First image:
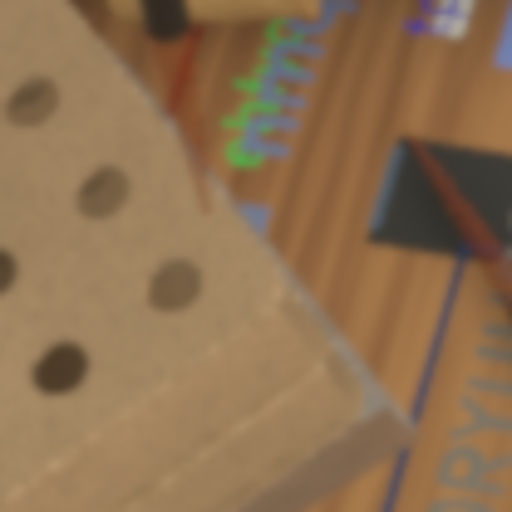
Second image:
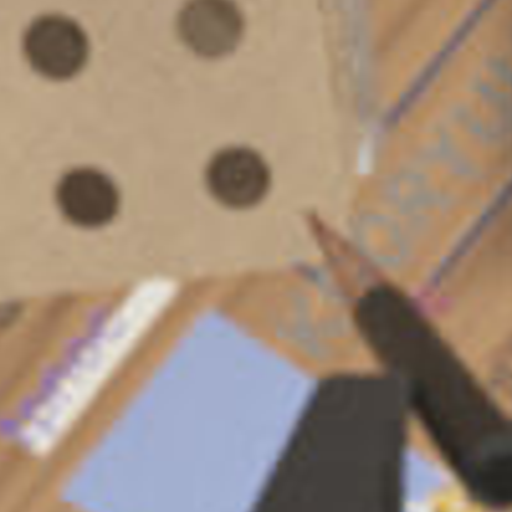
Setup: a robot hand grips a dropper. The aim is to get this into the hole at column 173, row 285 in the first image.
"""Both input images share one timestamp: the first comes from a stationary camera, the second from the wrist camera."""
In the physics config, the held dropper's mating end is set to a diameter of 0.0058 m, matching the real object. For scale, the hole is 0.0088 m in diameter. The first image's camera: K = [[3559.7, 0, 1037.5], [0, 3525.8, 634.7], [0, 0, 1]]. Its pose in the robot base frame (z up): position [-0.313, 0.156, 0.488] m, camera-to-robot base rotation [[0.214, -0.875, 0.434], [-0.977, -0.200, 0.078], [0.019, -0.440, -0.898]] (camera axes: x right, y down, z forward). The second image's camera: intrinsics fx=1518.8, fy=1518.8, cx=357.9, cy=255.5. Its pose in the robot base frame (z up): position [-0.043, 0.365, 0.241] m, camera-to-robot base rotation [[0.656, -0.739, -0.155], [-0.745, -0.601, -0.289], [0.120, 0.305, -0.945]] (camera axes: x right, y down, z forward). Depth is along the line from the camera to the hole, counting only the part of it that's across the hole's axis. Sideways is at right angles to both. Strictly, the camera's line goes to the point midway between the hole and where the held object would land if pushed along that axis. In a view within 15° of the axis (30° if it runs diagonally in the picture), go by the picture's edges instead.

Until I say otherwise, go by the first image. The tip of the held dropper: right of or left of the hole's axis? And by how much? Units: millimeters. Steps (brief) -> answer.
Leading end at x=206, y=211, hole at x=173, y=285
Gap along the axis ≈ 13.0 mm
Pushed straight in, it lands at x=237, y=252
Its miss has a component of 70.7 px right
Scale that way ≈ 7.05 px/mm
Offset = 70.7 / 7.05 = 10.0 mm
Answer: right, 10.0 mm
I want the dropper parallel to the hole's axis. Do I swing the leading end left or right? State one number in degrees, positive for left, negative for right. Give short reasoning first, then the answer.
Leading end at x=206, y=211
30 mm back along its center line: x=178, y=74
If it were straight, that would be at x=130, y=109
The difference has a component of 59.6 px right
At about 7.62 px/mm, that's 59.6 / 7.62 = 7.8 mm
Its back end leans asin(7.8 / 30) = 15° that way, so its leading end points left
Answer: -15
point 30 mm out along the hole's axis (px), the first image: x=96, y=189
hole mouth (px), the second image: x=237, y=178
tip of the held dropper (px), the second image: x=309, y=213
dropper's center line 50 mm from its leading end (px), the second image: x=408, y=347
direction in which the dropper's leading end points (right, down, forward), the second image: [-0.21, -0.26, 0.94]
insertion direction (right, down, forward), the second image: [0.05, -0.33, 0.94]
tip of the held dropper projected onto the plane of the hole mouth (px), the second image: x=317, y=182
